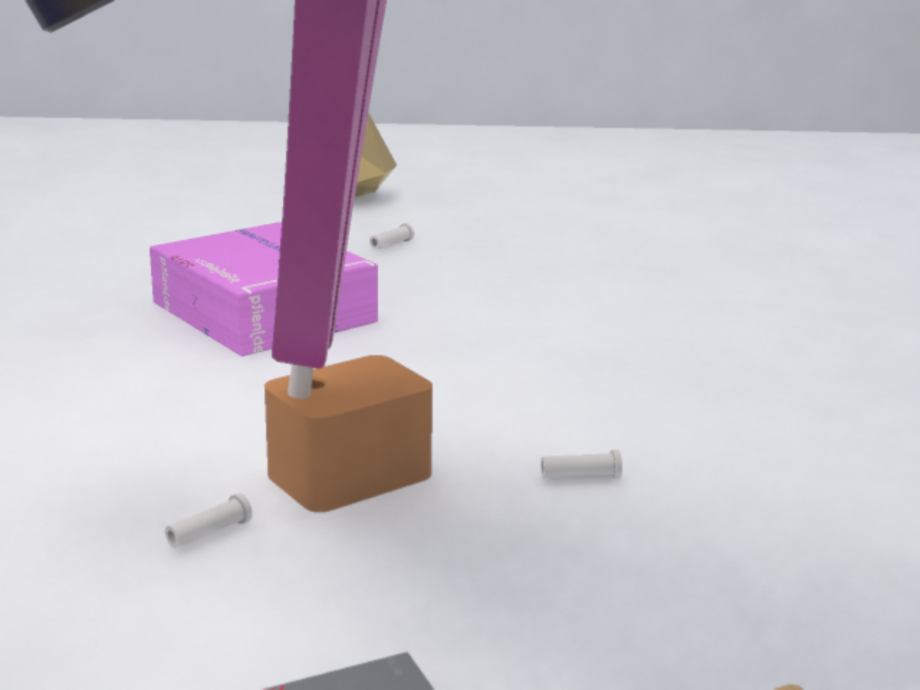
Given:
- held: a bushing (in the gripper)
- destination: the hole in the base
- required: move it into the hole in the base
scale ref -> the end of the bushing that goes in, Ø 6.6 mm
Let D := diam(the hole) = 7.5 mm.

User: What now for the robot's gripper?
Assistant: Tilt the bushing's upper end 7.6 degrees left and 3.6 degrees to the far side, pivoting on its bottom. Shift the bushing 4.2 mm right and 8.9 mm to the far side. Then slide it straight in.
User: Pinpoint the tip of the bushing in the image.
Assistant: (299, 393)
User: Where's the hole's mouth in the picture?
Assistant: (313, 383)
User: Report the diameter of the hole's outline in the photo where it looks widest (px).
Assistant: 24
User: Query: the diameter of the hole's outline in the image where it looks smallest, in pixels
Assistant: 10
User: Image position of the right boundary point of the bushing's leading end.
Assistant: (310, 394)
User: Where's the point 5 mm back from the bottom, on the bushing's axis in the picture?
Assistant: (300, 378)
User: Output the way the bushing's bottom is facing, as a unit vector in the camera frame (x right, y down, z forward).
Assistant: [-0.16, 0.90, 0.40]
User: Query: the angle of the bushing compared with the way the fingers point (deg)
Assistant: 0.0
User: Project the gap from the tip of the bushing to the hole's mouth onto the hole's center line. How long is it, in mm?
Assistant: 0.6 mm
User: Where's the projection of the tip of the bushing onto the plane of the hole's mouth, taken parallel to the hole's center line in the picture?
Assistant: (299, 395)
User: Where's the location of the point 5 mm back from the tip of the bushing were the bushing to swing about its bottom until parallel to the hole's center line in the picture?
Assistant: (298, 378)
